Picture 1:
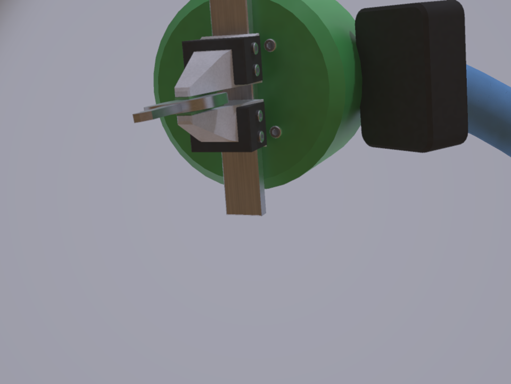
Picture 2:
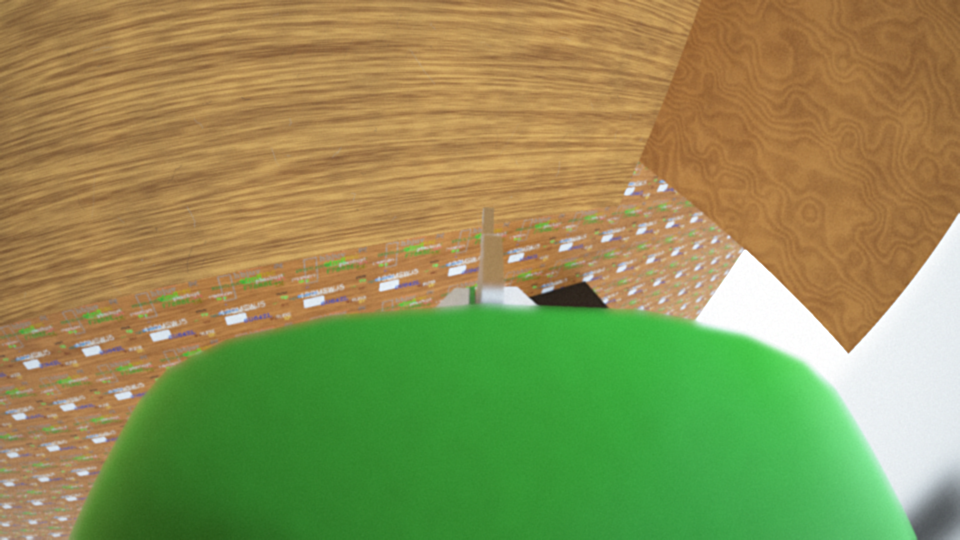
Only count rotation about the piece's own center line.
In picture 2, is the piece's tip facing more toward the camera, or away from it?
Away
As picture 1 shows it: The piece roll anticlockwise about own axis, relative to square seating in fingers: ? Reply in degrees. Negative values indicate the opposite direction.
6.5
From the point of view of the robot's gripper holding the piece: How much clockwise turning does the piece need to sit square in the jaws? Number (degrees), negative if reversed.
-6.5
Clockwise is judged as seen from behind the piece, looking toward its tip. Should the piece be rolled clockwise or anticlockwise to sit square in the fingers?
Anticlockwise
